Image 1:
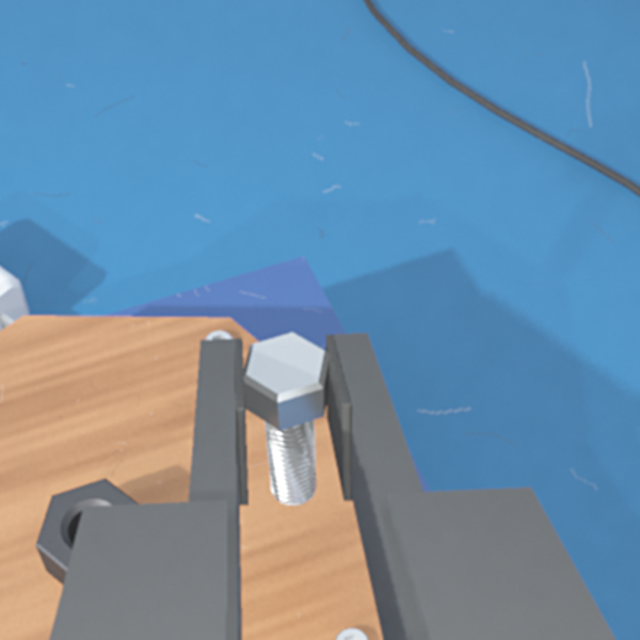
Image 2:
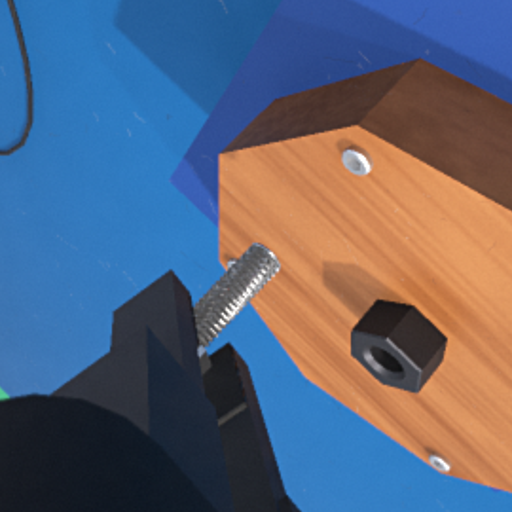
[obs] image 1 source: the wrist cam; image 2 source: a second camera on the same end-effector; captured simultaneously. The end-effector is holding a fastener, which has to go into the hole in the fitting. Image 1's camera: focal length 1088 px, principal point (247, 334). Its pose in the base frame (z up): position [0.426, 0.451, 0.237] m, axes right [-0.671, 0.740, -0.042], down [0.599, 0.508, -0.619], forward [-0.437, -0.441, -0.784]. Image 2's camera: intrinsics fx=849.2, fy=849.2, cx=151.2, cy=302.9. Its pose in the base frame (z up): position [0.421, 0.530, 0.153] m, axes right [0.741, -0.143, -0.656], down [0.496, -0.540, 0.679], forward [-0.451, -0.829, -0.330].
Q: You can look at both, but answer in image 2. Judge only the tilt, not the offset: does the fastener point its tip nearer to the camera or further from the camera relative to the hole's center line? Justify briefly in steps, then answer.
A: Tip at (266, 255)
20 mm back along its center line: (202, 324)
If it were straight, that would be at (205, 322)
The difference has a component of 3.3 px further from the camera
At about 1.84 px/mm, that's 3.3 / 1.84 = 1.8 mm
Its tail end leans asin(1.8 / 20) = 5° that way, so its tip points nearer to the camera
Answer: Nearer
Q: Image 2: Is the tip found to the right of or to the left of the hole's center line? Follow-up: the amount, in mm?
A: Left, 33.0 mm
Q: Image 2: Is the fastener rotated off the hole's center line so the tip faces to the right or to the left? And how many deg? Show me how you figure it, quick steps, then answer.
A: Tip at (266, 255)
20 mm back along its center line: (202, 324)
If it were straight, that would be at (205, 322)
The difference has a component of 1.8 px to the left
At about 5.01 px/mm, that's 1.8 / 5.01 = 0.4 mm
Its tail end leans asin(0.4 / 20) = 1° that way, so its tip points to the right
Answer: Right, 1°
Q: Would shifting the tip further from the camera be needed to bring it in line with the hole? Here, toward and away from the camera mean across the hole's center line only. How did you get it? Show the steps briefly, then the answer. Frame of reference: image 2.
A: Image 2: tip at (266, 255), hole at (383, 362)
Image 1: tip at (293, 487), hole at (90, 525)
Let g be the gap along the axis, d the offset away from image 2's camera, and s the offset to the right in image 2
s ≈ -33.0 mm
In image 2 it looks -3.0 mm out along the axis: 0.9 g + 0.44 d + 0.04 s = -3.0
In image 1 it looks -5.3 mm out along the axis: 0.5 g + 0.86 d - 0.13 s = -5.3
Solving: g = 5.0 mm, d = -14.1 mm
Answer: Yes
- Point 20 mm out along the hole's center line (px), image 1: (71, 465)
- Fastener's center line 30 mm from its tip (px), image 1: (286, 373)
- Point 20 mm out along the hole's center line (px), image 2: (329, 430)
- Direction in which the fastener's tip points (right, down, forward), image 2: [0.68, -0.70, 0.24]
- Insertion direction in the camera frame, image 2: [0.66, -0.68, 0.33]
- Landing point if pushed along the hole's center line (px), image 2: (282, 239)
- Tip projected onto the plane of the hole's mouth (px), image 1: (294, 502)
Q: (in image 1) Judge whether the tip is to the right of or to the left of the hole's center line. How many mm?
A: Right, 35.8 mm
